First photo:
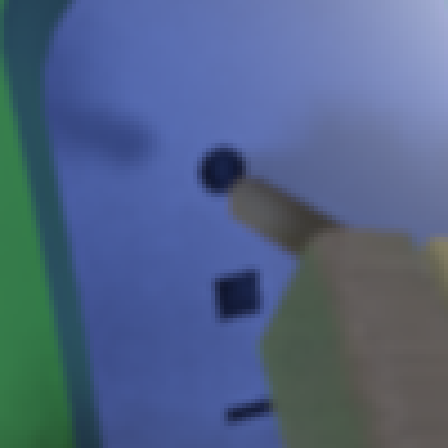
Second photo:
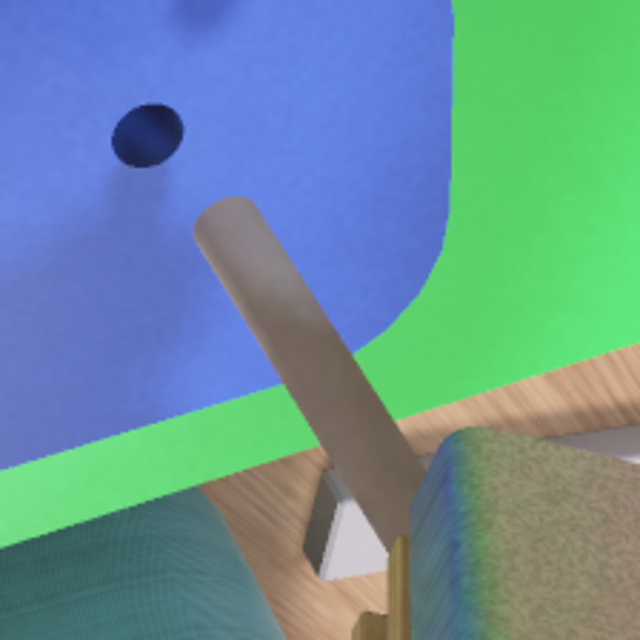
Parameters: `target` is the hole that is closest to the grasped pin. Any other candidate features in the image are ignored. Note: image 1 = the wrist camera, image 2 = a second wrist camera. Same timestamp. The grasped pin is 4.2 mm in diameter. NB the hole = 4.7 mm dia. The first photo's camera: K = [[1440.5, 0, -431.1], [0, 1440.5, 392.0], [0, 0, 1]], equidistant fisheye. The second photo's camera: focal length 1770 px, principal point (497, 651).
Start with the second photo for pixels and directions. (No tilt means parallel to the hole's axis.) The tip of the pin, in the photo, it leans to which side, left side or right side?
left
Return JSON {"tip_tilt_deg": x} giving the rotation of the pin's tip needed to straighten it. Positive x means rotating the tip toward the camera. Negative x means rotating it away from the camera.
{"tip_tilt_deg": -8}
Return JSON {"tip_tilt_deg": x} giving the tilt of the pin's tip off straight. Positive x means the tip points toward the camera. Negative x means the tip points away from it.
{"tip_tilt_deg": 8}
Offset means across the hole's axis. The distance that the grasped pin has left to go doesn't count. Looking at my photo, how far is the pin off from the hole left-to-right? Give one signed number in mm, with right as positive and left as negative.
+1 mm
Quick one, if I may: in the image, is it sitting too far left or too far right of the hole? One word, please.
right
